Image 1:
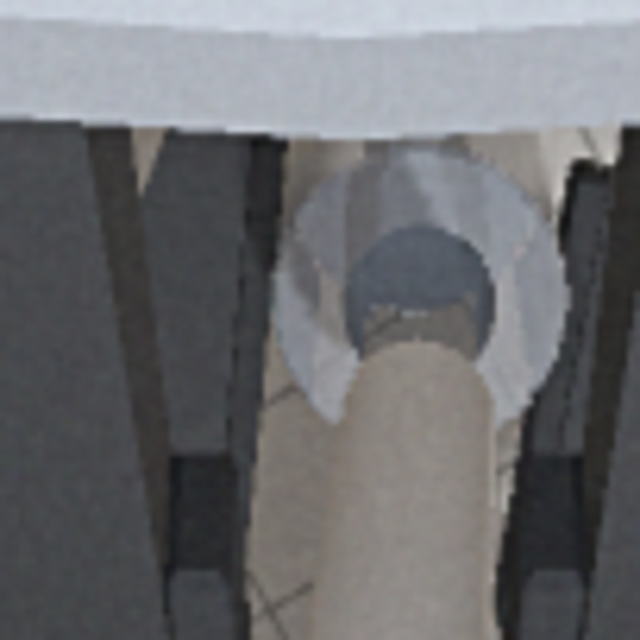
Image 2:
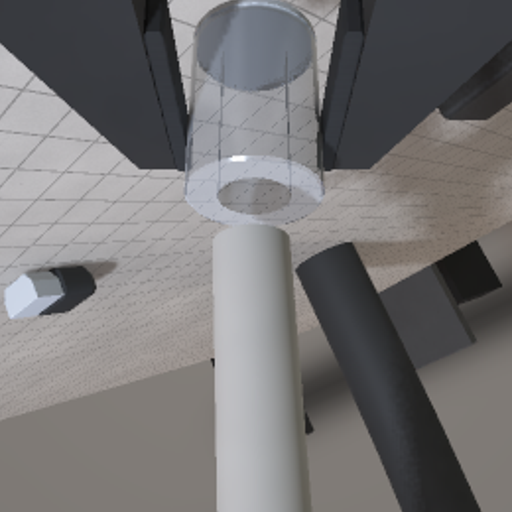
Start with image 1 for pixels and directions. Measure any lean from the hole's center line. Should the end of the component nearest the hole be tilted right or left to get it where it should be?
left
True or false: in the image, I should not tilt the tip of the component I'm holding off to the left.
False
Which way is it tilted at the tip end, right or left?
right
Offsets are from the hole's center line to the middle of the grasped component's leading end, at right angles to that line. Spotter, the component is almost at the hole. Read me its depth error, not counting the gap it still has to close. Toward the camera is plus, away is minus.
-3.8 mm
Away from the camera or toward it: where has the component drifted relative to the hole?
Away from it
